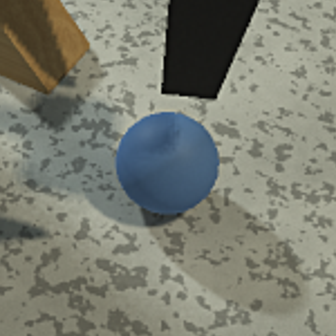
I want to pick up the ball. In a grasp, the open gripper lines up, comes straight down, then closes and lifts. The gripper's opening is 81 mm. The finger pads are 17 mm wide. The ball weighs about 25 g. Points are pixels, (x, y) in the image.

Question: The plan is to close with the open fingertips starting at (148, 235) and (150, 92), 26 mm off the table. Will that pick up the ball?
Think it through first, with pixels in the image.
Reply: Way in: clear.
The fingers overlap it by 18 mm from their tips.
Width at the pads: 41 mm
Once gripped, the pads press on it about 10° from head-on.
Weight: about 25 g
Center of mass: (166, 163), 8 mm horizontally from the middle of where it's gripped
The pads can hold that.
Answer: Yes.
